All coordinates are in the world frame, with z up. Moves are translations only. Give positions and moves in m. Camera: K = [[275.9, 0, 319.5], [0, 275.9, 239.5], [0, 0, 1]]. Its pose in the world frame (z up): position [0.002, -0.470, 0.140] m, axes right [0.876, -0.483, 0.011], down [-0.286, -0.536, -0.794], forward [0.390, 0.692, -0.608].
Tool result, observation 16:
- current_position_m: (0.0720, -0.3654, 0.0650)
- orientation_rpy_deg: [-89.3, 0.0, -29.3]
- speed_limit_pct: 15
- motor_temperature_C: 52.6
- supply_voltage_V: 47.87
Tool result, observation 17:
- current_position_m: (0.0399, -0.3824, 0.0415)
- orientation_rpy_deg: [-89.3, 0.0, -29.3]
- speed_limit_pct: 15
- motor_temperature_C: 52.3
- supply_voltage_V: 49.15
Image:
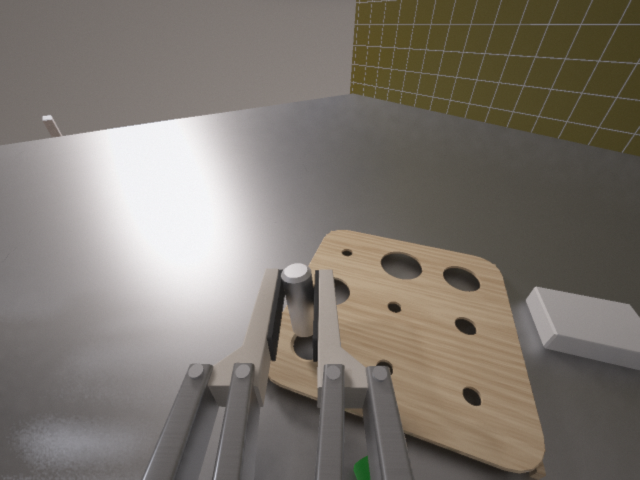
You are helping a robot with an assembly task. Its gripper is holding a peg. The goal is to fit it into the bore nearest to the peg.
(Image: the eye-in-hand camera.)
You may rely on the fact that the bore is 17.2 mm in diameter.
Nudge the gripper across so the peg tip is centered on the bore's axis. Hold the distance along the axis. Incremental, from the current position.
(-0.0008, -0.0053, 0.0000)

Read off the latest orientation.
[-89.3, 0.0, -29.3]
